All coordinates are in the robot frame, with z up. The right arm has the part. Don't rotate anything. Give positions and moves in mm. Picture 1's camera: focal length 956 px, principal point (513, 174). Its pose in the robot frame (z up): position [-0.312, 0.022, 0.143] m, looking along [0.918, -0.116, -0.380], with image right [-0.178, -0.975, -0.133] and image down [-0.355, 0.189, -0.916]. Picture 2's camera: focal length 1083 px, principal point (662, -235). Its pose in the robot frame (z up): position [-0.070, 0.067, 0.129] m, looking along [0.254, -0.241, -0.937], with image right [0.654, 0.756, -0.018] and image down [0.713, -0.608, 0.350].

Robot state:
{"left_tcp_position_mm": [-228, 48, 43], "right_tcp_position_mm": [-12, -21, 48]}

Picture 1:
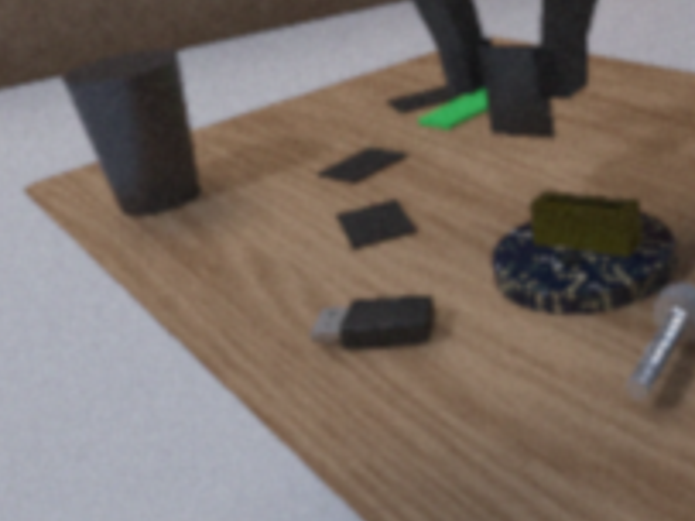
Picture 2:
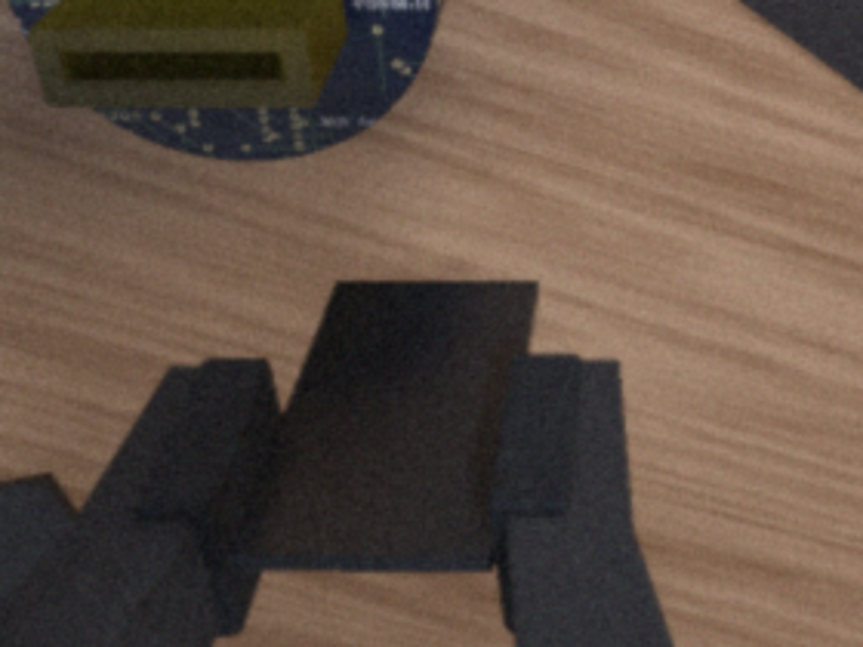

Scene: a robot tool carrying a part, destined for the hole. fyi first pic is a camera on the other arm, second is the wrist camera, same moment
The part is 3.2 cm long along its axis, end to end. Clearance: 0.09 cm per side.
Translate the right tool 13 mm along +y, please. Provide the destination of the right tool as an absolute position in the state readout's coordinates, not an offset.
[-12, -8, 48]
